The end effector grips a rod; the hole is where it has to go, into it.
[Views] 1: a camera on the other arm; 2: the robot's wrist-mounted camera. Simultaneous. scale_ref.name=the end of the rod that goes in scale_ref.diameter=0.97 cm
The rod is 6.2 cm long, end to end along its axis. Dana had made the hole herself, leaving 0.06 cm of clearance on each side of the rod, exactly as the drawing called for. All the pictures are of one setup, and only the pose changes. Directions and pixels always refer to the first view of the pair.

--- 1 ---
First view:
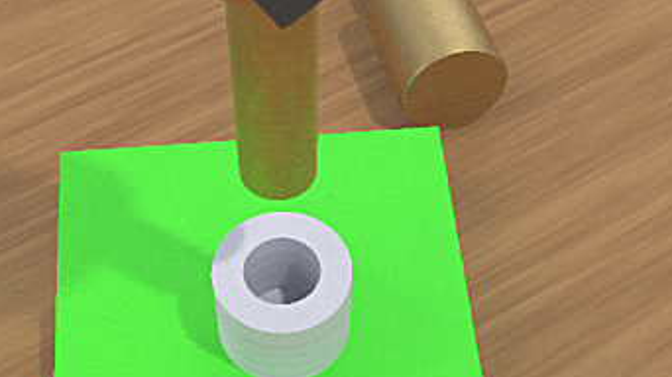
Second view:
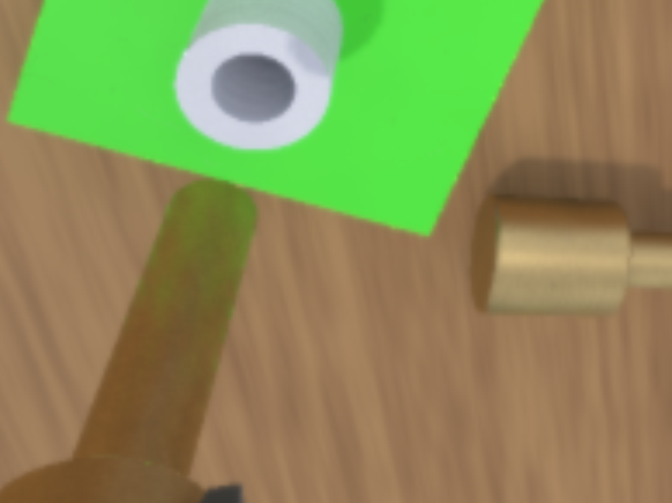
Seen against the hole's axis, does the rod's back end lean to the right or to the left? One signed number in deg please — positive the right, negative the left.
0
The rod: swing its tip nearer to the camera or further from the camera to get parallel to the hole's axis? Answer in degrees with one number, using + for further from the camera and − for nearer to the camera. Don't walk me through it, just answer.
0
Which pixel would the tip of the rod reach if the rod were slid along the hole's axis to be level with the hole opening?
(281, 270)

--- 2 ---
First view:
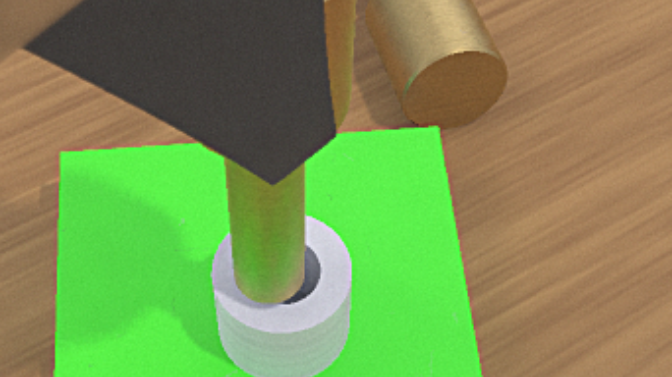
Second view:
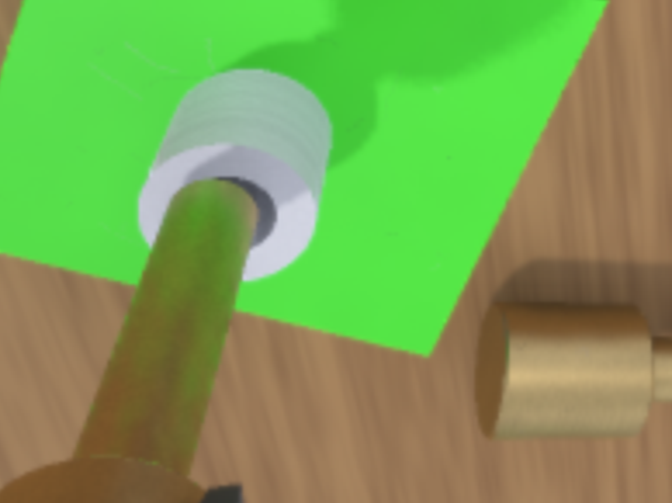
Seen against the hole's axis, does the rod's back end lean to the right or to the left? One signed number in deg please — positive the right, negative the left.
0
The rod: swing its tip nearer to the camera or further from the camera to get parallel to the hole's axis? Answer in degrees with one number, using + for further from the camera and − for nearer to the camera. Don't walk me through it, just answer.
0
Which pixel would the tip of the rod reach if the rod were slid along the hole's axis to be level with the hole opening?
(269, 282)

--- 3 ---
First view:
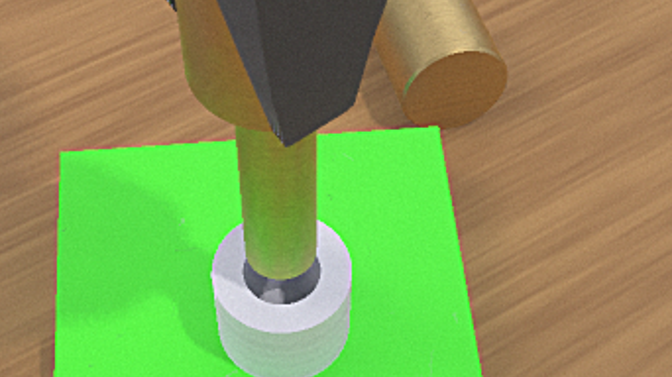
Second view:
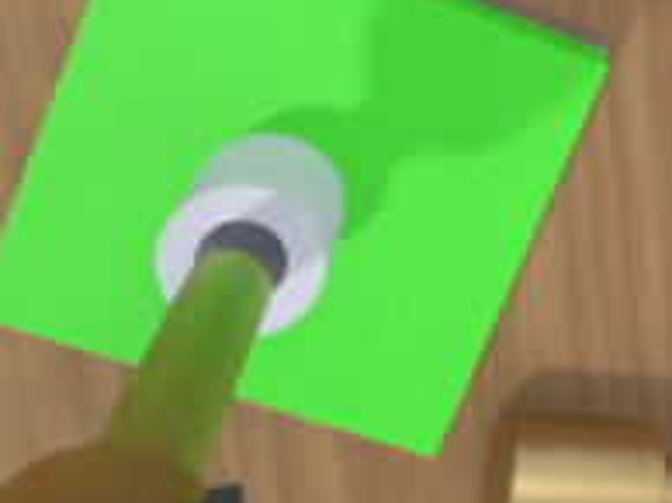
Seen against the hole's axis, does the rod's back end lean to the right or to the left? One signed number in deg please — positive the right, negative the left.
0
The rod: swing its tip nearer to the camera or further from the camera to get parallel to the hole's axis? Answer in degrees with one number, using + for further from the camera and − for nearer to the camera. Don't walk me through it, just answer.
0
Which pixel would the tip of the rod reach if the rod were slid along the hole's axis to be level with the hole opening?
(281, 271)

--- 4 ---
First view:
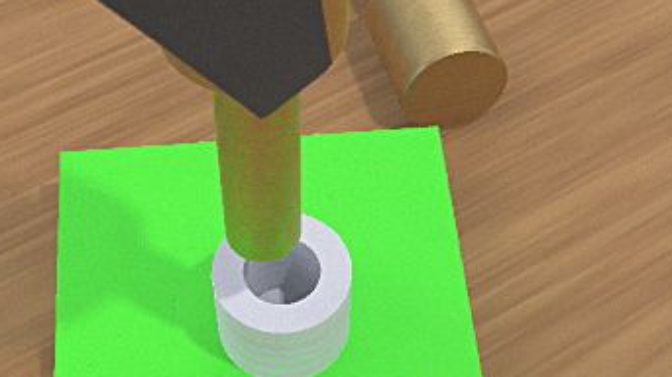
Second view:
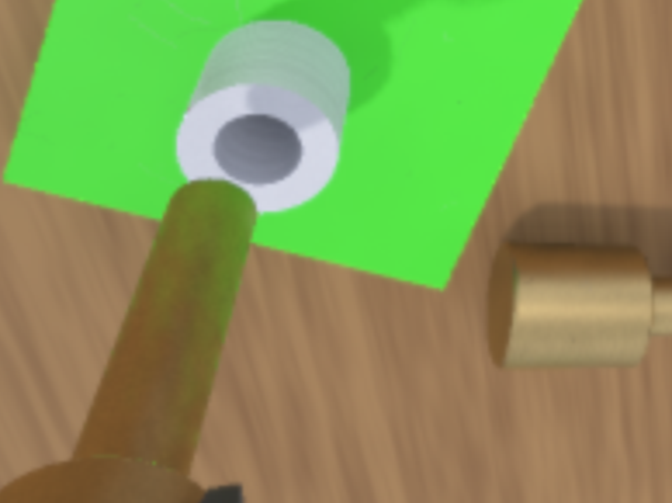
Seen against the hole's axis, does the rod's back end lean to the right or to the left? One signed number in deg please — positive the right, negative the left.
0
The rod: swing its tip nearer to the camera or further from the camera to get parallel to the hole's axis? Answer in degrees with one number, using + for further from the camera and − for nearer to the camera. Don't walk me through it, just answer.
0
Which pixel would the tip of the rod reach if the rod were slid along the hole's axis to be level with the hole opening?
(266, 290)
